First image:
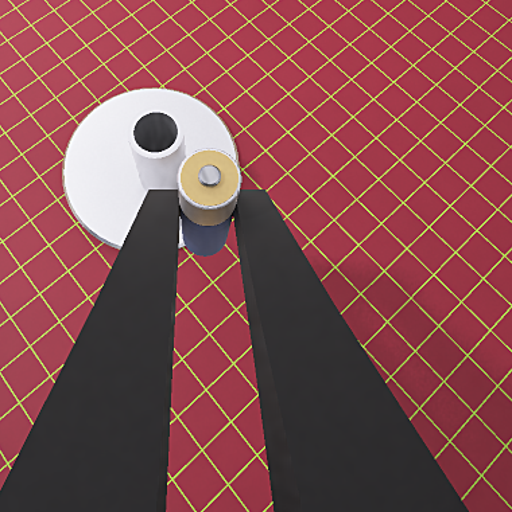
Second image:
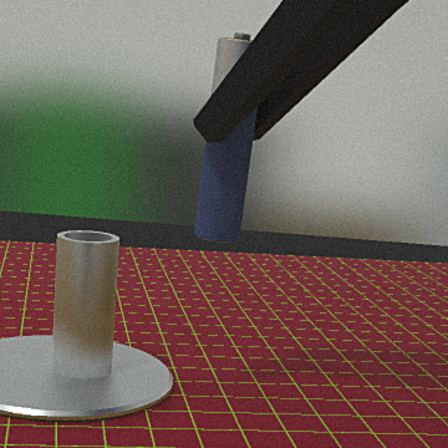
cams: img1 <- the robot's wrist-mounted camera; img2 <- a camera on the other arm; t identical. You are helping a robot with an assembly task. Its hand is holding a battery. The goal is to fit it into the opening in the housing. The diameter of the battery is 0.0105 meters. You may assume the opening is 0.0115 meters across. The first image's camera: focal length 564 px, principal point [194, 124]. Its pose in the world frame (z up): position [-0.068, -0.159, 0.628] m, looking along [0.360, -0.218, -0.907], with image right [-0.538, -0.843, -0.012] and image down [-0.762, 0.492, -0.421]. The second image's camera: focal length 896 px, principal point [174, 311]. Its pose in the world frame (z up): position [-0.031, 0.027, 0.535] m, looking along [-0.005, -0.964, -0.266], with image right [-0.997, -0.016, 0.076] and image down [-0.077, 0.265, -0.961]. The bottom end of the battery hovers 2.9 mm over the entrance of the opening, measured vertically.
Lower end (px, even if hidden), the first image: [204, 234]
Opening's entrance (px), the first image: [155, 132]
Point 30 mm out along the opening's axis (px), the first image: [145, 74]
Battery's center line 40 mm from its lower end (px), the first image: [208, 184]
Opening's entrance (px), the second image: [88, 236]
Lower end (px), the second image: [216, 237]
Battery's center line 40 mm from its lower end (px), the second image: [239, 58]
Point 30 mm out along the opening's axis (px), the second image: [95, 106]
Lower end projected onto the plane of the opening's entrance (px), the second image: [215, 250]
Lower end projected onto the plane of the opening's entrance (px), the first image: [204, 237]
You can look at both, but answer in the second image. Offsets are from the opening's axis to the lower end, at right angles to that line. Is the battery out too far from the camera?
No
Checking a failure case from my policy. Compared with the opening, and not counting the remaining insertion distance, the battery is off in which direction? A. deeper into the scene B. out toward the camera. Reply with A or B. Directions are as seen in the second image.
B
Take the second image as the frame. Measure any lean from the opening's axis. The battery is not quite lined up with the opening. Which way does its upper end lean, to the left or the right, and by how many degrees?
To the right, 2°
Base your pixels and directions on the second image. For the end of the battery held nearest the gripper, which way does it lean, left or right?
right
